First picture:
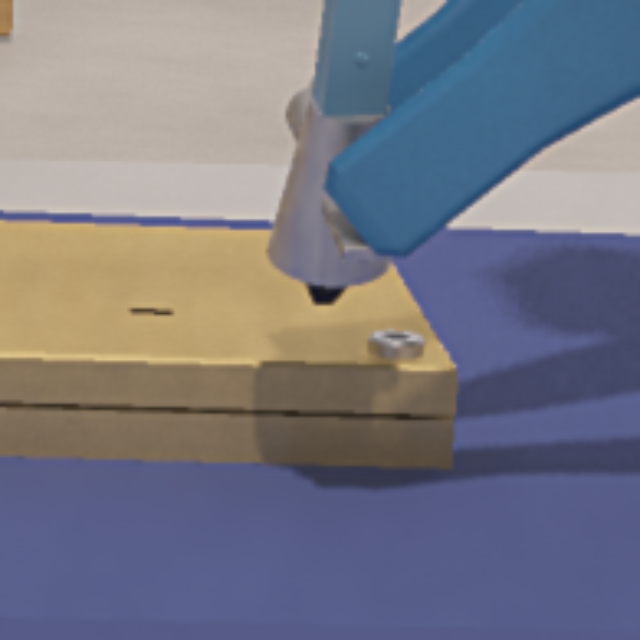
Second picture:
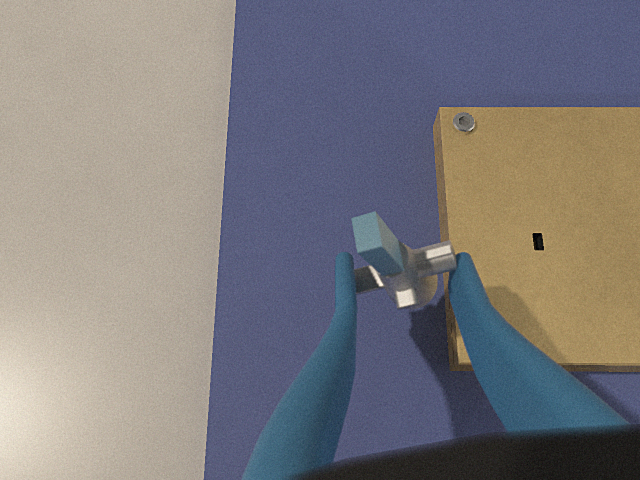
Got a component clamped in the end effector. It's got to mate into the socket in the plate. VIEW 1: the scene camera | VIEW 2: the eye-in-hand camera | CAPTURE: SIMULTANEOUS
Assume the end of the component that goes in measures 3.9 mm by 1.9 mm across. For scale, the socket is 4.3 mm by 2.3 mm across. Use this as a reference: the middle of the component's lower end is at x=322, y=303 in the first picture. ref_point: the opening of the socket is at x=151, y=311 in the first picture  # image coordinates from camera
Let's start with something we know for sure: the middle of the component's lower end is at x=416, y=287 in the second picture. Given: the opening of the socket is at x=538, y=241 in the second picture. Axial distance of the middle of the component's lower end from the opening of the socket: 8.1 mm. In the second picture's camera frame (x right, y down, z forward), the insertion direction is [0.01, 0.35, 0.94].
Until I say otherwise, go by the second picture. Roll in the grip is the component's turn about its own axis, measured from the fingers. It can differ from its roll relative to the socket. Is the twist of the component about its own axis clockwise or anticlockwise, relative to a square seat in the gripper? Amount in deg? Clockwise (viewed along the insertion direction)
Anticlockwise, 9 deg
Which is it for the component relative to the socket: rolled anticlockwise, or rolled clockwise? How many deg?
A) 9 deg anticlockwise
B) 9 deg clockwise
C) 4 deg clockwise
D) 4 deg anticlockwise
A
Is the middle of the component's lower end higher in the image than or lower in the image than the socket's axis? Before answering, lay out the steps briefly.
Lower end at x=416, y=287, socket at x=538, y=241
Gap along the axis ≈ 8.1 mm
Pushed straight in, it lands at x=411, y=297
Its miss has a component of 55.3 px toward the bottom of the picture
Scale that way ≈ 4.19 px/mm
Offset = 55.3 / 4.19 = 13.2 mm
So: Lower
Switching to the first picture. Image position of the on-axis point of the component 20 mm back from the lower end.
x=346, y=122
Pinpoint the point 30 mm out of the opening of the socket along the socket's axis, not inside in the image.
x=166, y=15
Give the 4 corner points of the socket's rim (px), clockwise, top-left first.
x=129, y=308, x=171, y=309, x=173, y=314, x=130, y=313
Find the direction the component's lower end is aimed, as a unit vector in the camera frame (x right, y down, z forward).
[-0.14, 0.81, 0.56]
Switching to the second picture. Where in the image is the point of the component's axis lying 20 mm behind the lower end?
x=392, y=260
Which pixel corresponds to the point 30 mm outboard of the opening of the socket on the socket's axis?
x=592, y=185
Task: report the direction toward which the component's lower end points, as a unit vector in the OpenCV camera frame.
[0.36, 0.31, 0.88]
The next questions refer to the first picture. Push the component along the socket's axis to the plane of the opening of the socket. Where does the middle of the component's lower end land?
x=317, y=385
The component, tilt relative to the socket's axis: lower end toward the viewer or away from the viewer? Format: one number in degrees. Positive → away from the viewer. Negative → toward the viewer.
21
